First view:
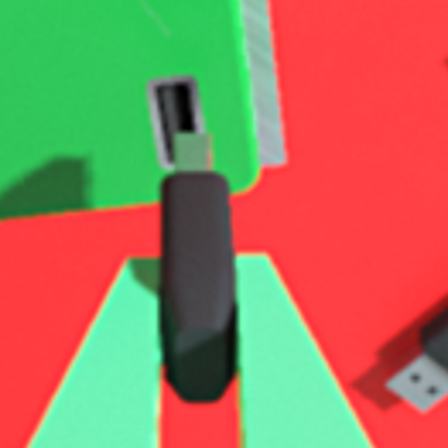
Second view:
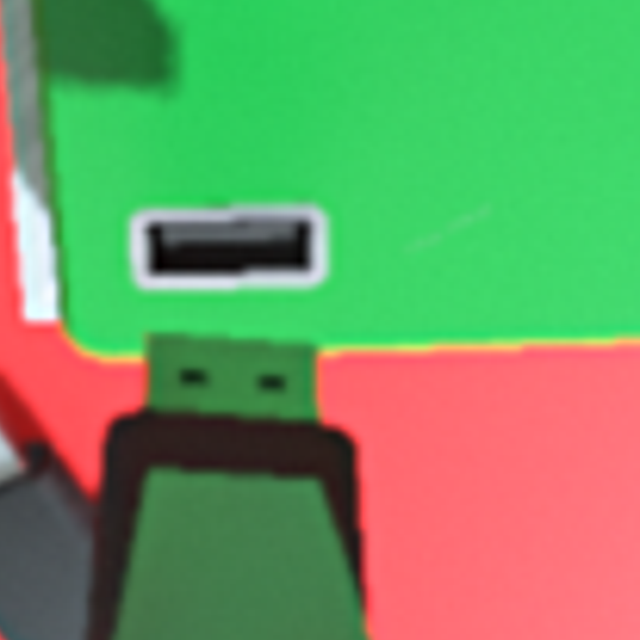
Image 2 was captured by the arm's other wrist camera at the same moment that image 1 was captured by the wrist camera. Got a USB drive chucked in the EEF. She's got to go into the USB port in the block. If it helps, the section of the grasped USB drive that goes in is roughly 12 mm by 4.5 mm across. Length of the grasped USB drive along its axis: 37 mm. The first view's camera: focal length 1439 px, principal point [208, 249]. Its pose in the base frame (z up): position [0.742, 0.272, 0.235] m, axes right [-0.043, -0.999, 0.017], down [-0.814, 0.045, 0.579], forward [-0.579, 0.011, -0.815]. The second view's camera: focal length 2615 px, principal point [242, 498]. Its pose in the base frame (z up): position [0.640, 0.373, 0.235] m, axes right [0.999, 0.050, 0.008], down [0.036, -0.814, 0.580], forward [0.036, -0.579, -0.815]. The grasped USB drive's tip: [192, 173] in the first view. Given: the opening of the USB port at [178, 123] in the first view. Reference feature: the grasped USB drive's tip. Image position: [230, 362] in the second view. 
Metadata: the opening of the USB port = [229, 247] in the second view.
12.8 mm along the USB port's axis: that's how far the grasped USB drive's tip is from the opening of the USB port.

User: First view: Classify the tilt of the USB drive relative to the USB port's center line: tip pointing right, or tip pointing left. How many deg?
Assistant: left, 1°
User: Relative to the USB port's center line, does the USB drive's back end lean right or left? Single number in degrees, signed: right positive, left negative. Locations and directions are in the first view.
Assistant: 1
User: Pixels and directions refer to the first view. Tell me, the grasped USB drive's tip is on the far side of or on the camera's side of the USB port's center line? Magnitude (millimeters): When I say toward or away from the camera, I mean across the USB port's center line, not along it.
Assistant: camera's side, 0.2 mm
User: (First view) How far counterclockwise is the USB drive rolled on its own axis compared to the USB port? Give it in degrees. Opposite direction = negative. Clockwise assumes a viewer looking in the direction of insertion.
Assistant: -7
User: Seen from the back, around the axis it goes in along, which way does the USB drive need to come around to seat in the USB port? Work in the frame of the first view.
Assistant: Counterclockwise
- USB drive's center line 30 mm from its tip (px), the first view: [198, 322]
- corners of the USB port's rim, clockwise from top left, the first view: [153, 85], [189, 80], [201, 159], [167, 163]
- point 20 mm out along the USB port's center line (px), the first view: [177, 206]
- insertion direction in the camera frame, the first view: [-0.02, -0.58, 0.82]
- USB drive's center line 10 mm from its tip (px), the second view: [229, 444]
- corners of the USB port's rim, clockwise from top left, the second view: [143, 222], [312, 216], [313, 272], [147, 278]
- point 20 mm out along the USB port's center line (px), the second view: [230, 396]
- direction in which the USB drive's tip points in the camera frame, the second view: [0.00, -0.59, 0.81]
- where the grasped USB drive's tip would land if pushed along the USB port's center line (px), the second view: [229, 269]
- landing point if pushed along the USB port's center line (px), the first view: [191, 121]
